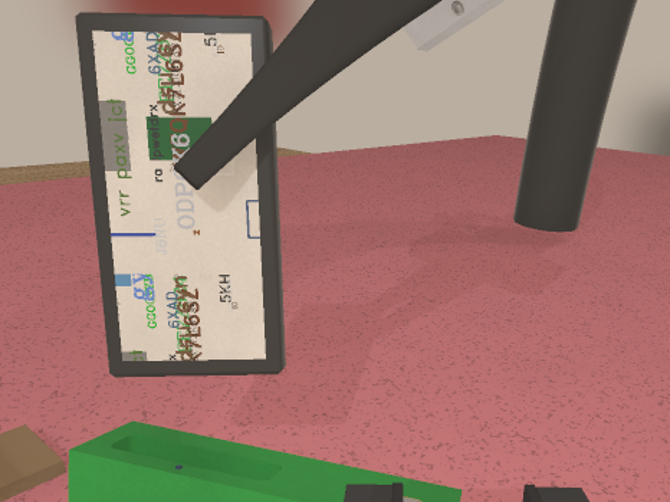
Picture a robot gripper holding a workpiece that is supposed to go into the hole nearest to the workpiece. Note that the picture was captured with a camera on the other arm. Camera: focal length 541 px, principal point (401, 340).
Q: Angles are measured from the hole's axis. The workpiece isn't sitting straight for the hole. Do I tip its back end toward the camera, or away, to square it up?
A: Toward

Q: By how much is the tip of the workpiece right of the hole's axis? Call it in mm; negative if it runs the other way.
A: -0.1

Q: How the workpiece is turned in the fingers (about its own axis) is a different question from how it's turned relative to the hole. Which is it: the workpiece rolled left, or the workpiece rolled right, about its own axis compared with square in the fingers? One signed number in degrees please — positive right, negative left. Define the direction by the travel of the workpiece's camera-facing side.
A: -23

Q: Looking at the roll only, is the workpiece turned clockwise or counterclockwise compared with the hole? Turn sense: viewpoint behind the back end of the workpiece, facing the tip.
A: Counterclockwise
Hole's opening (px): (196, 456)
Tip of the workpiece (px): (200, 373)
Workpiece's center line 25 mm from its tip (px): (195, 289)
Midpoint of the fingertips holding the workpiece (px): (181, 183)
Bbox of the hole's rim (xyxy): [106, 433, 285, 482]
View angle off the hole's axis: 66°
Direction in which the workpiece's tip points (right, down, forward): [0.00, 0.99, 0.17]
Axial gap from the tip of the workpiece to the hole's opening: 26.5 mm
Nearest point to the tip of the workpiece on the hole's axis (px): (201, 373)
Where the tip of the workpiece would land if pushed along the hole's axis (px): (196, 456)
